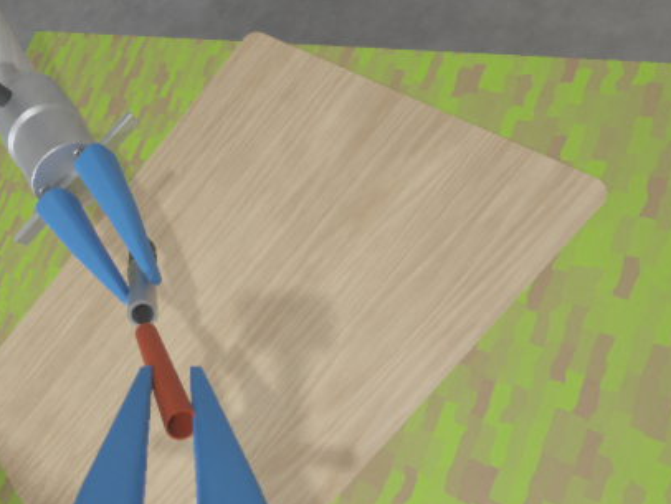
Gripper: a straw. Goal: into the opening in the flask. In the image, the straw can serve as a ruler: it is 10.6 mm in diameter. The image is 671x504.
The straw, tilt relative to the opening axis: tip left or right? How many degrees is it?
8° left

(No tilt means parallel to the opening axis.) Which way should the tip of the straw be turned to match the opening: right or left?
Right

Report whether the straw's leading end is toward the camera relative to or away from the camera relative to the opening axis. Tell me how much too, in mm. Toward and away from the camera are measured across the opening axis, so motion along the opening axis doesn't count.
3.5 mm away

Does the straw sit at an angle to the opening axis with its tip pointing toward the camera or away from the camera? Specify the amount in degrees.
7° away
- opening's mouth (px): (142, 314)
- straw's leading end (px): (146, 333)
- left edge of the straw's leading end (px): (135, 334)
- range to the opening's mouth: 22.5 cm
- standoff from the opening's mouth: 12.6 mm
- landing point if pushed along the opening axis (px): (146, 320)
